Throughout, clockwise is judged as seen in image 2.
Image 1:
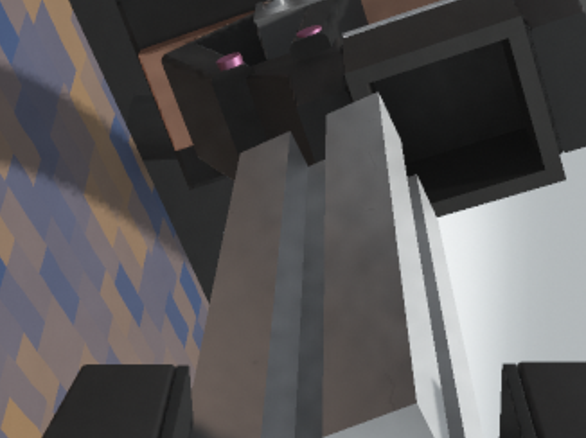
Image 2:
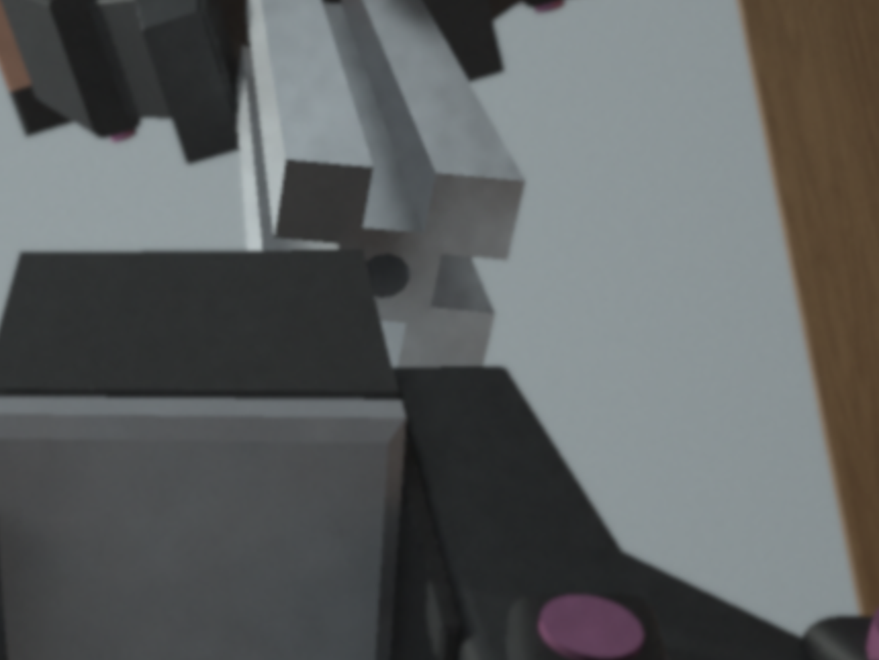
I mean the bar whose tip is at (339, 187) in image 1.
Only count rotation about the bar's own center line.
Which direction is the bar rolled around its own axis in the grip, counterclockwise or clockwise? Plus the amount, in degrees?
Clockwise, 23 degrees
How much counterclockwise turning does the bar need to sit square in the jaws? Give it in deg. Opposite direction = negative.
23
